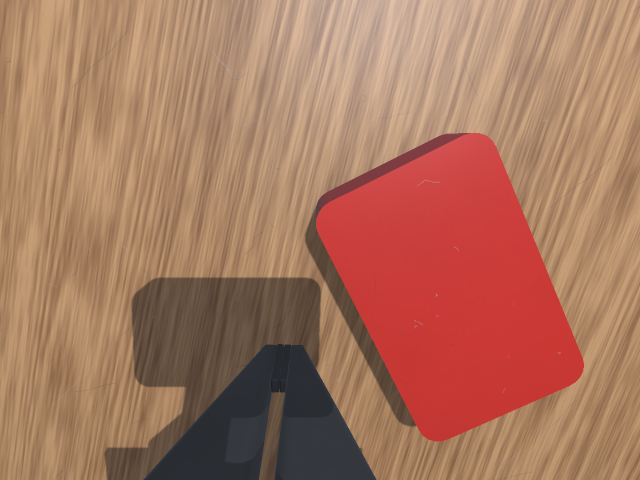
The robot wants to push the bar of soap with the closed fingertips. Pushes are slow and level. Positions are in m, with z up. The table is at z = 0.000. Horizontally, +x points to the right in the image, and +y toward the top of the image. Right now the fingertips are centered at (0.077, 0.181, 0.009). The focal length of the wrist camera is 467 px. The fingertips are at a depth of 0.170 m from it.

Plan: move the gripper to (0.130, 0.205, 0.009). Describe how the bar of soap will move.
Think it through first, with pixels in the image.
The push goes from (284, 349) to (432, 285).
In the image, it goes mostly right.
The center of mass is at (443, 285). Projected to the push's height, it's at (440, 281).
The push's line passes through the center of mass.
Pushing right, through the center of mass, slides it with almost no turn.
Answer: It slides along with almost no turn.

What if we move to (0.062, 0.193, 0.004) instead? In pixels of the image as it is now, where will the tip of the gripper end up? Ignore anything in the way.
(245, 313)

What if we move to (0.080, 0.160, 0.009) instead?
(293, 402)
